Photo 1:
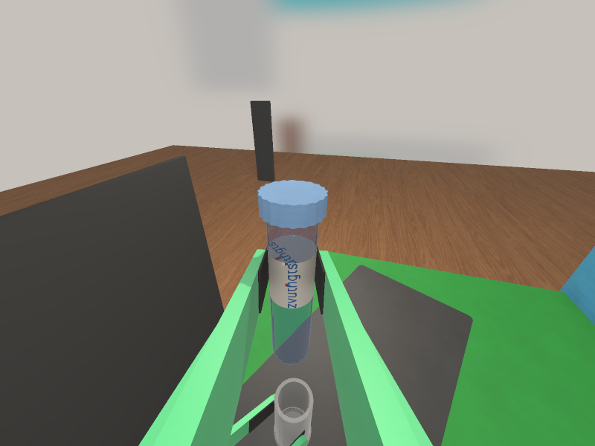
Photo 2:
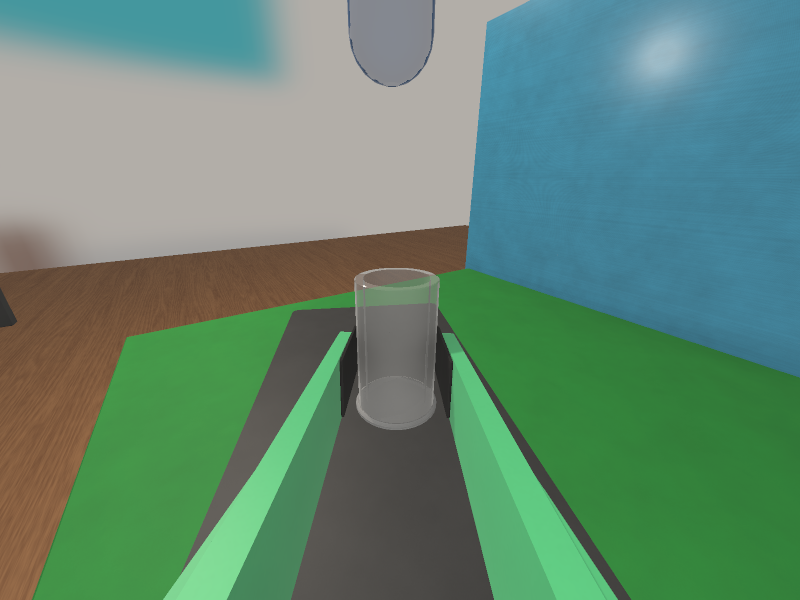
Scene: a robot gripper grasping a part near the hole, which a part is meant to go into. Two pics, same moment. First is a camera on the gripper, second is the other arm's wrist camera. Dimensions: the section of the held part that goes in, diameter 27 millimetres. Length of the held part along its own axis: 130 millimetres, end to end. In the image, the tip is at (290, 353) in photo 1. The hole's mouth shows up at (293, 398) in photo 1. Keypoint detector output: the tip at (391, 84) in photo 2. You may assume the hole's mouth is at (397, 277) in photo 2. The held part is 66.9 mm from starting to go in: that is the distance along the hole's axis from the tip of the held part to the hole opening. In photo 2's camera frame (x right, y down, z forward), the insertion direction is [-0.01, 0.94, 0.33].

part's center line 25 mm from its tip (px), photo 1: (291, 332)
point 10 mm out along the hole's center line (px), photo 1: (294, 392)
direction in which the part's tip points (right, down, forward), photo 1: [-0.02, 0.88, 0.48]
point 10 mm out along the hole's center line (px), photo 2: (397, 253)
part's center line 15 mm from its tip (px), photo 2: (391, 28)
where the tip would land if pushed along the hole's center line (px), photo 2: (391, 279)
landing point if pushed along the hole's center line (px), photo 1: (289, 399)
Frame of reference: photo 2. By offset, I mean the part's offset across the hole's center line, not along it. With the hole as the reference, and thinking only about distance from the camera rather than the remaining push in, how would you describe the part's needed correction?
Further from the camera
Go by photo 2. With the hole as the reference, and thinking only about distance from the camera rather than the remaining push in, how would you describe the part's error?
Closer to the camera than the target
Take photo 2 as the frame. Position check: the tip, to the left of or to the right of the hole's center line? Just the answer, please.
left
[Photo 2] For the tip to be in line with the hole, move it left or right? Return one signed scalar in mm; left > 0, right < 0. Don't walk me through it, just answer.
-2
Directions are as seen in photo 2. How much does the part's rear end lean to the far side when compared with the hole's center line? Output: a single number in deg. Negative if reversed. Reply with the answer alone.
0
